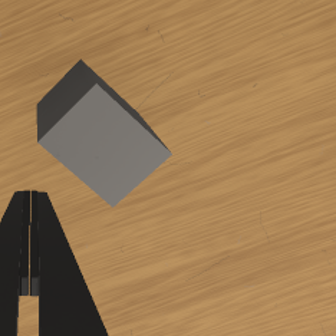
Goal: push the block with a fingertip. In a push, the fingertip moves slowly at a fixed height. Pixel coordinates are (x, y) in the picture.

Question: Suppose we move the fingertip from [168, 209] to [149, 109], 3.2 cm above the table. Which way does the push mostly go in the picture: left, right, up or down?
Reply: up

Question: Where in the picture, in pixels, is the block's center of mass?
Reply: [95, 125]

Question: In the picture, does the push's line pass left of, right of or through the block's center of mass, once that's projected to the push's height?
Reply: Right of it

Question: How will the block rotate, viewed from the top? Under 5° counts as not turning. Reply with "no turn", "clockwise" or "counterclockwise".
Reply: counterclockwise
